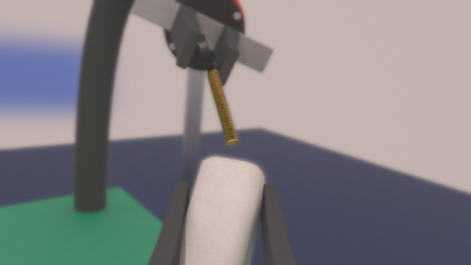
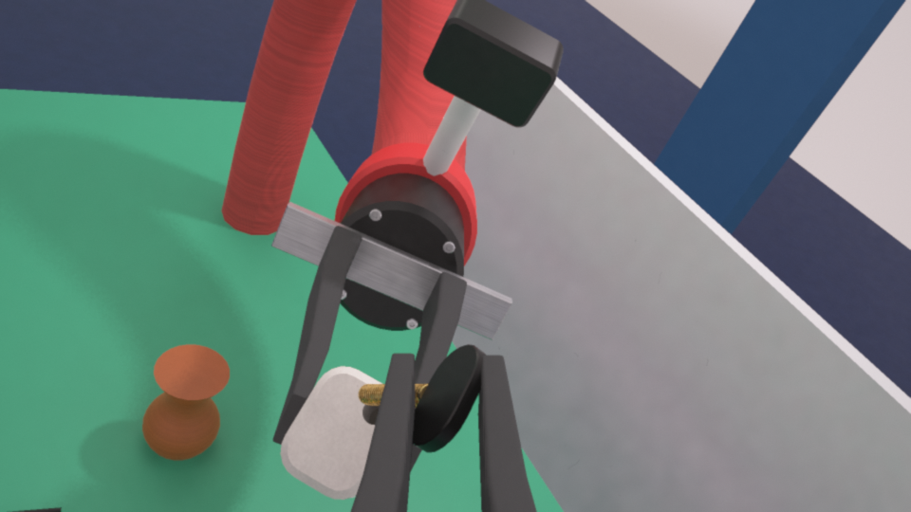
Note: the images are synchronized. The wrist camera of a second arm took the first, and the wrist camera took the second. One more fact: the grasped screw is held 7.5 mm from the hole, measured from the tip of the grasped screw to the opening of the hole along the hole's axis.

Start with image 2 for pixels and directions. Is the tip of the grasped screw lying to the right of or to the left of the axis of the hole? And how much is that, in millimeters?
left, 1 mm
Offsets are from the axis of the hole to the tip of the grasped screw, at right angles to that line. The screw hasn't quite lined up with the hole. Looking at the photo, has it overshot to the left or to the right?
It has overshot to the left.
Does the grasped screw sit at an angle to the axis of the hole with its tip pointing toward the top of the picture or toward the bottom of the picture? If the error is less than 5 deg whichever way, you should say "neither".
up
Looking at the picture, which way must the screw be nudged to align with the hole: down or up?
Down
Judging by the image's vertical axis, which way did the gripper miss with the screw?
Up
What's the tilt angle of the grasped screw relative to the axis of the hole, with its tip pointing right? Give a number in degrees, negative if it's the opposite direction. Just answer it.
-28.6
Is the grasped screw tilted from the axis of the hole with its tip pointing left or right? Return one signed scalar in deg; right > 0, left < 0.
-28.6
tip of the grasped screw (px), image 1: [232, 142]
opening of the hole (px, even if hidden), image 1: [221, 162]
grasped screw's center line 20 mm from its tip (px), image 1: [219, 96]
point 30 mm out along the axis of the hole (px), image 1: [239, 94]
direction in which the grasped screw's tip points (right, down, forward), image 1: [0.27, 0.90, -0.35]
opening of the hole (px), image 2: [374, 412]
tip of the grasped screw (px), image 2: [367, 394]
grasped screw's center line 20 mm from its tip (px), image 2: [404, 395]
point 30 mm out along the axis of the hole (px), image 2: [364, 398]
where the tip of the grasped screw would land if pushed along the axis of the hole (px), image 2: [369, 397]
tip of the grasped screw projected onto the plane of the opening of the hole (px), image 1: [227, 161]
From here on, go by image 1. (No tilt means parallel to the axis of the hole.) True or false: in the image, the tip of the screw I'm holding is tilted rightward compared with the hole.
True
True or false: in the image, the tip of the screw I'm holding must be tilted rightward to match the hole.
False
